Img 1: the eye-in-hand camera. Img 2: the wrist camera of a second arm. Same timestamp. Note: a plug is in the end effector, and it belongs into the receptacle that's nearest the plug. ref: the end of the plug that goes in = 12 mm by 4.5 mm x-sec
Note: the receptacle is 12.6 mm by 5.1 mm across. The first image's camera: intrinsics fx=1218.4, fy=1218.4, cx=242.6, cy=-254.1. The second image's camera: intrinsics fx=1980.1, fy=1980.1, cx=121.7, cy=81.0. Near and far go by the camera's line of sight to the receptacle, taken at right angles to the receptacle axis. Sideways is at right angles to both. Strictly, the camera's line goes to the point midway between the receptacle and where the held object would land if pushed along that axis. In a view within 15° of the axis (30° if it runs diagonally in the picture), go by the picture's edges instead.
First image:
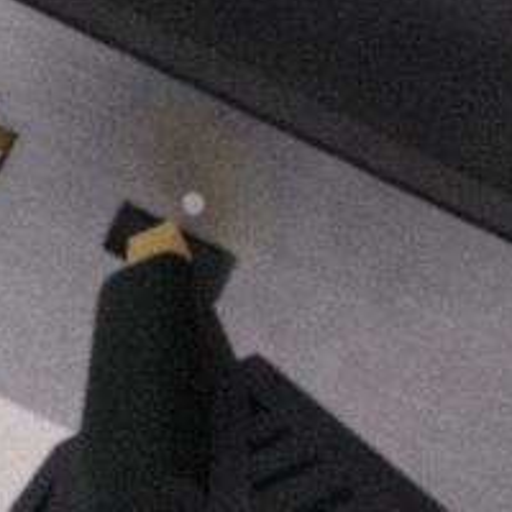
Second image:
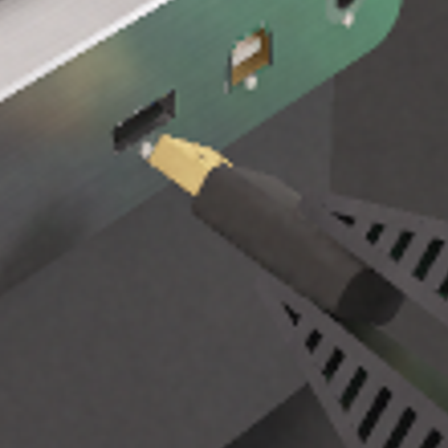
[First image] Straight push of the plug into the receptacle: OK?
No. Tilt the plug's back end 4 deg left and 3 deg towards the camera, pivoting on its tip. Twist it 41 deg counterclockwise, as seen from its back end. Shift the plug 1.2 mm left. Then push it straight in.
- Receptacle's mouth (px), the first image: (169, 252)
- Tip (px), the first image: (177, 287)
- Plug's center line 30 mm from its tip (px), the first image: (179, 494)
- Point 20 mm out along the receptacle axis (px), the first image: (155, 344)
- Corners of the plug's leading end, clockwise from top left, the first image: (128, 238), (173, 218), (225, 336), (180, 357)
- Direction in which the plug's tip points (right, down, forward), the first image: [-0.06, -0.01, 1.00]
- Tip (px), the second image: (179, 154)
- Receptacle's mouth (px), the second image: (144, 122)
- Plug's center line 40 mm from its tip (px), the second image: (373, 297)
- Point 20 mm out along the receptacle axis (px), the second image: (240, 185)
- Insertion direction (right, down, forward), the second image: [-0.68, -0.44, 0.58]
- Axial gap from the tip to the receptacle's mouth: 8.5 mm
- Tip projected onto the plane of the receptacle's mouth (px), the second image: (139, 128)
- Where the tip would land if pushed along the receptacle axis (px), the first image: (181, 252)

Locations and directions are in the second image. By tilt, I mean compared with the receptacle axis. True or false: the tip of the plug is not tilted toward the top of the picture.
False

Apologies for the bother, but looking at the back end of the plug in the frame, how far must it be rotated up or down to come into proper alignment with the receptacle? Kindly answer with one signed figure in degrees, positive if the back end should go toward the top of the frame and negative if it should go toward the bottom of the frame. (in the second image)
+2°
